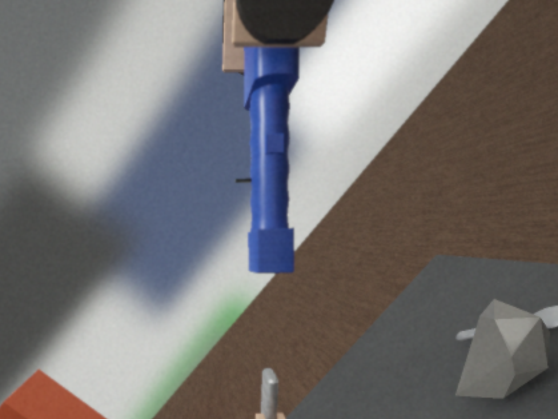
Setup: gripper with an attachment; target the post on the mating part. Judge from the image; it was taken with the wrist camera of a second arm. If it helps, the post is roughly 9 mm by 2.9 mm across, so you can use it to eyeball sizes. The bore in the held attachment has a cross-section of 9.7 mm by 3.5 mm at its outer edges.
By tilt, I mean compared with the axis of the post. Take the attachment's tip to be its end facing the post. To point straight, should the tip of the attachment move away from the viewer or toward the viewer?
away
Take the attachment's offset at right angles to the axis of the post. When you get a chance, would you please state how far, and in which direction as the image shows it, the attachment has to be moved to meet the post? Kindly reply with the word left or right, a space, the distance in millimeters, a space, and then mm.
right 1.2 mm
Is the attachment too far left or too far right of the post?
left
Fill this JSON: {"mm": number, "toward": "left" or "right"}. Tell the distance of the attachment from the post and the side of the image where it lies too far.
{"mm": 1.2, "toward": "left"}
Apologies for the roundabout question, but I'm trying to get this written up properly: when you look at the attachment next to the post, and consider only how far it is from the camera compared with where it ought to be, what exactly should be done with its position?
Move it farther from the camera
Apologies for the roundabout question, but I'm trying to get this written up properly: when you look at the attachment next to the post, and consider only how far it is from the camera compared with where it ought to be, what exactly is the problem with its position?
It's too close to the camera
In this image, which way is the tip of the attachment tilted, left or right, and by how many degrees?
Right, 2 degrees
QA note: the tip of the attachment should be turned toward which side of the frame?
Left
